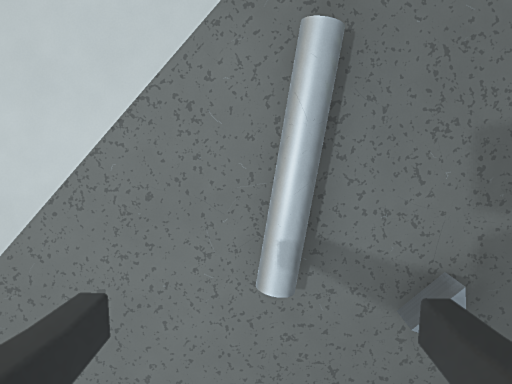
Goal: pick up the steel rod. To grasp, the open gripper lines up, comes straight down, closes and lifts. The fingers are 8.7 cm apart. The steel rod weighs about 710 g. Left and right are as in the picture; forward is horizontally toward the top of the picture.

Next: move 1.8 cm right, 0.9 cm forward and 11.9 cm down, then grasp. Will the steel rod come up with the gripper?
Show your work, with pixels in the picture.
Open fingertips: (221, 206) and (363, 208)
Their height above the table: 2.2 cm
Way in: clear.
The fingers overlap it by 0.4 cm from their tips.
They meet a corner or a slope.
That's too steep for friction to hold.
Answer: No.
